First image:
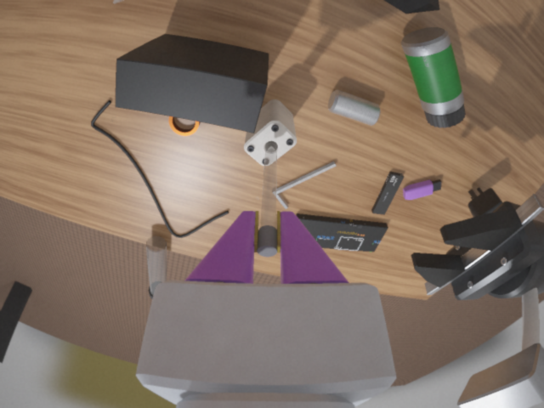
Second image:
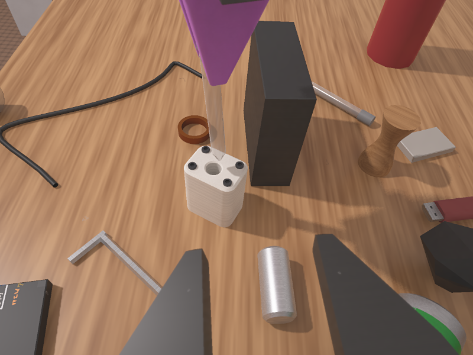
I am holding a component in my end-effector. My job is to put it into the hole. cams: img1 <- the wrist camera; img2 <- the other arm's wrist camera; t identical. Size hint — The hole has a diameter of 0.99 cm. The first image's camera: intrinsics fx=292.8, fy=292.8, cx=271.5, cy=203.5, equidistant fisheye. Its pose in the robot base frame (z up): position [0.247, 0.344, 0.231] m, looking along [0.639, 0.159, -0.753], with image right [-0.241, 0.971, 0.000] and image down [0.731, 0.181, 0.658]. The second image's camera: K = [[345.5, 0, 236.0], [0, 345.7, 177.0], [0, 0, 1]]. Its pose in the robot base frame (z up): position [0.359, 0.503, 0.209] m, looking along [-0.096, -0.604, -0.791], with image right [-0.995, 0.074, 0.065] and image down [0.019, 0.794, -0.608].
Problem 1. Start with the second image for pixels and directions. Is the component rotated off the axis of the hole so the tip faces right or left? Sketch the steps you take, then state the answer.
Tip at (219, 159)
50 mm back along its center line: (212, 93)
If it were straight, that would be at (222, 92)
The difference has a component of 9.5 px left
At about 2.06 px/mm, that's 9.5 / 2.06 = 4.6 mm
Its back end leans asin(4.6 / 50) = 5° that way, so its tip points right
Final answer: Right
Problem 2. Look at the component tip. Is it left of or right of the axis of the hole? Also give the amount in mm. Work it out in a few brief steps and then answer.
Tip at (219, 159), hole at (213, 167)
Gap along the axis ≈ 6.8 mm
Pushed straight in, it lands at (219, 166)
Its miss has a component of 5.7 px right
Scale that way ≈ 1.63 px/mm
Offset = 5.7 / 1.63 = 3.5 mm
Final answer: Right, 3.5 mm
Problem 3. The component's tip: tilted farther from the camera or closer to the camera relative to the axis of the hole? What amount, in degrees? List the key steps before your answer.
If it were straight, the component would be seen about 40° from end-on
It's seen about 40° from end-on
Its back end leans 40 - 40 = 0°
Final answer: 0°
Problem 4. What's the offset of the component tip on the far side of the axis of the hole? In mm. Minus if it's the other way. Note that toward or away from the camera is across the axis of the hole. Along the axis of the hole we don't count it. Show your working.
The second image: tip at (219, 159), hole at (213, 167)
The first image: tip at (271, 147), hole at (271, 147)
Let g be the gap along the axis, d the offset away from the second image's camera, and s the offset to the right in the second image
s ≈ 3.5 mm
In the second image it looks 5.1 mm out along the axis: 0.63 g + 0.78 d - 0.01 s = 5.1
In the first image it looks -0.1 mm across the axis (right is positive): -0.95 d + 0.3 s = -0.1
Solving: g = 6.7 mm, d = 1.2 mm
Final answer: 1.2
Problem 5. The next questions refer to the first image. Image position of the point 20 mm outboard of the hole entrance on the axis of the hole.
(271, 161)
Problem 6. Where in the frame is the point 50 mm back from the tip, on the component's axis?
(269, 197)
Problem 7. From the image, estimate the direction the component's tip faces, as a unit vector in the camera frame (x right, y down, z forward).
[0.02, -0.72, 0.69]
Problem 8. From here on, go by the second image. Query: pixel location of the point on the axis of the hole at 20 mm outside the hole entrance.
(214, 145)
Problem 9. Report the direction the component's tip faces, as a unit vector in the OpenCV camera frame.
[0.03, 0.60, 0.80]
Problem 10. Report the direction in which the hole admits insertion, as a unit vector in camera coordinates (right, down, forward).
[-0.06, 0.61, 0.79]
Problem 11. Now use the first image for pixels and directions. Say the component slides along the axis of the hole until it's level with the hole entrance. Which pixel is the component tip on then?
(271, 142)
